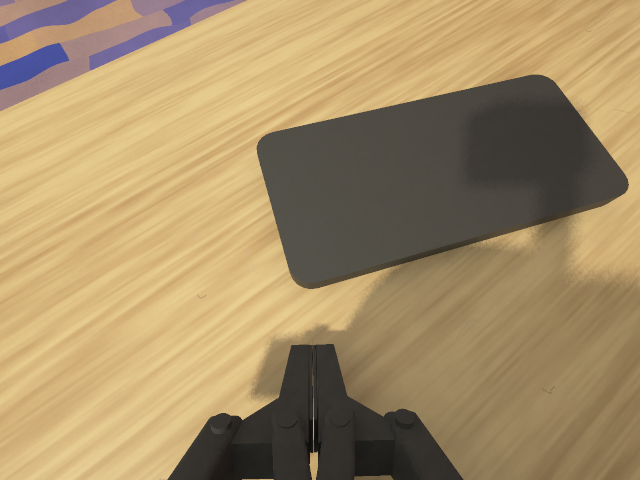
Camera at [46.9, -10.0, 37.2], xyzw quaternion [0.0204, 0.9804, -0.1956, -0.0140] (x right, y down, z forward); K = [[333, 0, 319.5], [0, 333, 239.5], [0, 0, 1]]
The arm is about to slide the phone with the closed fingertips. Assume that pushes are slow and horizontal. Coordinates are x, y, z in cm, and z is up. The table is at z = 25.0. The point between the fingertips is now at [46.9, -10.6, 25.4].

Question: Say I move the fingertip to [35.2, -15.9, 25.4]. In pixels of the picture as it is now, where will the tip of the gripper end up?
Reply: [594, 207]

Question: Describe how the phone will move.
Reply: It slides along with almost no turn.
